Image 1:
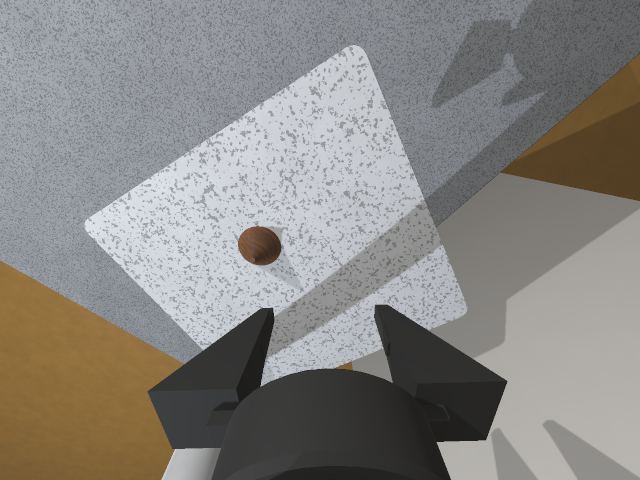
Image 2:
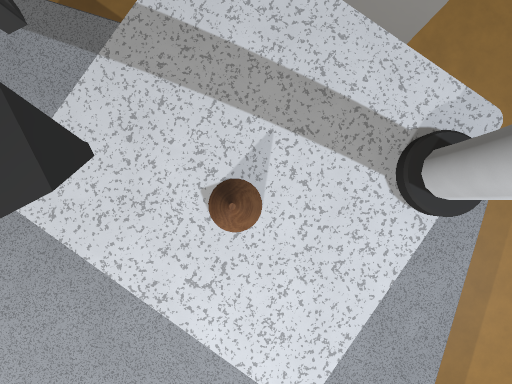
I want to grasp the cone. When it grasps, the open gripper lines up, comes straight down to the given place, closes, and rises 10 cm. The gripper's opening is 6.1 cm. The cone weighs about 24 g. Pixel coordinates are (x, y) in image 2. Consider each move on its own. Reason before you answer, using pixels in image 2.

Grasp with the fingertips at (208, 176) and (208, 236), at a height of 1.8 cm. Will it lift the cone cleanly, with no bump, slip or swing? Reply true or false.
Way in: clear.
Between the pads: nothing. They close 0.4 cm to the side of it.
Answer: false

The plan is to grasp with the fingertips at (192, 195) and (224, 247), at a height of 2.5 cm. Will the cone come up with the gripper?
Way in: clear.
Between the pads: nothing. They close 1.2 cm to the side of it.
Answer: No.
